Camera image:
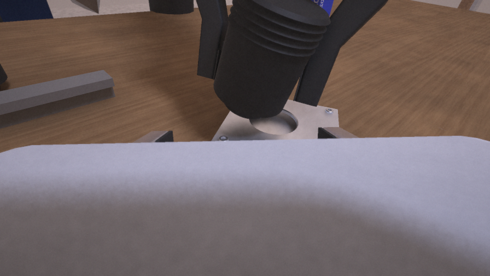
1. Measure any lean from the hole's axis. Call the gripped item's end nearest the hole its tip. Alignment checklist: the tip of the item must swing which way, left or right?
right

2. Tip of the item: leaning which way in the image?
Left

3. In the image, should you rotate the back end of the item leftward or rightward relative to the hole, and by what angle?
Leftward, 14°

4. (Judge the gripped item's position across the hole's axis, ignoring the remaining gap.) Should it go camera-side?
No.

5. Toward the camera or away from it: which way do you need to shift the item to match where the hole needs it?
Away

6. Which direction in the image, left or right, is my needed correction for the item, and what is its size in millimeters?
Right, 16.4 mm

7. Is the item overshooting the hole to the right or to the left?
left

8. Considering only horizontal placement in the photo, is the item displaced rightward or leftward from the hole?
It's displaced leftward.

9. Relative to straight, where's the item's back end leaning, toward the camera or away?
It's leaning toward the camera.

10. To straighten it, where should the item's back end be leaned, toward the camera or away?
It should be leaned away from the camera.
